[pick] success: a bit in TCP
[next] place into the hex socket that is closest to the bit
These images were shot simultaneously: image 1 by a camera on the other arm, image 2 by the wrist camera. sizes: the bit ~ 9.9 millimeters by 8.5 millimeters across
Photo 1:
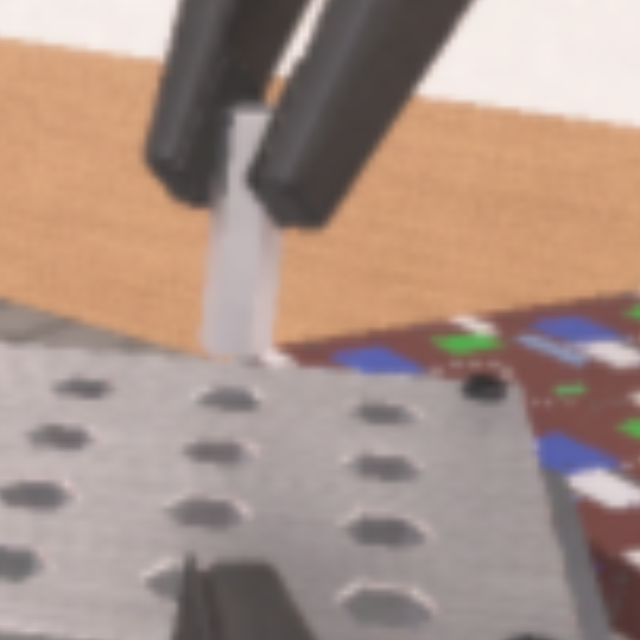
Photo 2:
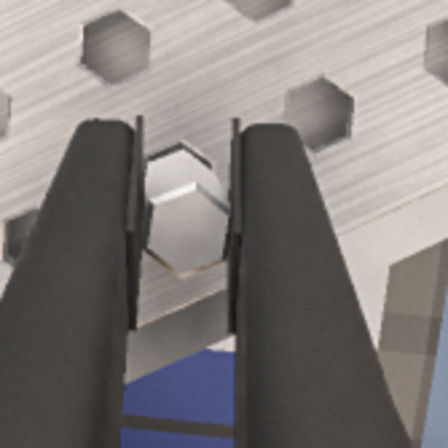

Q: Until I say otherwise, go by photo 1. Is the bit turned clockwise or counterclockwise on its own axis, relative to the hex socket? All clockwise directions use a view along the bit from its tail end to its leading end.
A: clockwise

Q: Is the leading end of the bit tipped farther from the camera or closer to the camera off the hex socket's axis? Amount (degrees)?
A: 2 degrees closer

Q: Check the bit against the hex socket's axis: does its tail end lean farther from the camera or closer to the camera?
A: farther

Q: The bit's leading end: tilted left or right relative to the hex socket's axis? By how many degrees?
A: 1 degree right

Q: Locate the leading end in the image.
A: (234, 351)

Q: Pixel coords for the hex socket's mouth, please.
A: (230, 398)

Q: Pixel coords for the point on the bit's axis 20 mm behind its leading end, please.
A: (248, 207)

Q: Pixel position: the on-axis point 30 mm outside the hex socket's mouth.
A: (254, 184)

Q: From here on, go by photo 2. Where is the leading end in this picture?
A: (178, 186)

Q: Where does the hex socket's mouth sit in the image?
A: (177, 180)

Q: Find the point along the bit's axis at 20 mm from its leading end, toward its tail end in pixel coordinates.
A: (183, 211)

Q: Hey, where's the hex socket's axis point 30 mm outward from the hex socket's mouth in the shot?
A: (176, 210)

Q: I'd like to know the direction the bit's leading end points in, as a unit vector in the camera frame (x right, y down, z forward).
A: [-0.02, -0.14, 0.99]

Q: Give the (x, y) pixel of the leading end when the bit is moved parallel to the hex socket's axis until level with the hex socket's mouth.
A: (178, 181)

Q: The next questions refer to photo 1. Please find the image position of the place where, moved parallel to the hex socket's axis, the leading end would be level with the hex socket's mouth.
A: (229, 398)
